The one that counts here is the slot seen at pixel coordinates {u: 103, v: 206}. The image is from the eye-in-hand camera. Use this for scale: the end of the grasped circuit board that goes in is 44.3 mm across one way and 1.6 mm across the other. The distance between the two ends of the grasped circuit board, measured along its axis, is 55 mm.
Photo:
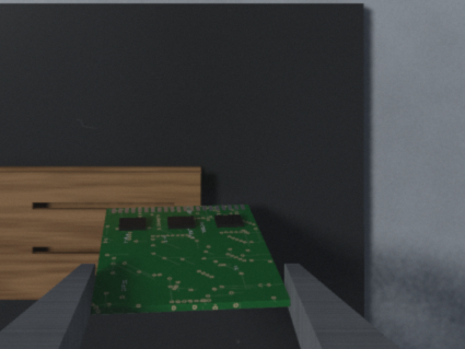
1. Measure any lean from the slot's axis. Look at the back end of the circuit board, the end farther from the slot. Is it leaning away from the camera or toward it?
Away
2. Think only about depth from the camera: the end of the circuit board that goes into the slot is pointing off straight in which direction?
Toward the camera
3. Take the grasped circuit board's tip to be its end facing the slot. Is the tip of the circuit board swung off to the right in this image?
No.
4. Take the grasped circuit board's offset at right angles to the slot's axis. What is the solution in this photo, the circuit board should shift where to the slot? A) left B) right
A
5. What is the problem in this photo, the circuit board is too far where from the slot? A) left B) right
B
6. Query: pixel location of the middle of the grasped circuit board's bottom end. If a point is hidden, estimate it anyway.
[177, 208]
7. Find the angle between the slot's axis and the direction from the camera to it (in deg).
20 deg
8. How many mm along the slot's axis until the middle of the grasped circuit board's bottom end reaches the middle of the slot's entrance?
1.9 mm
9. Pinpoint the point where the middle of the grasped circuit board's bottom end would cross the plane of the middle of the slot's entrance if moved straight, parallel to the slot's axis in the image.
[177, 206]
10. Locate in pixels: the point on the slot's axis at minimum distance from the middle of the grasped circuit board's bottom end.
[102, 208]
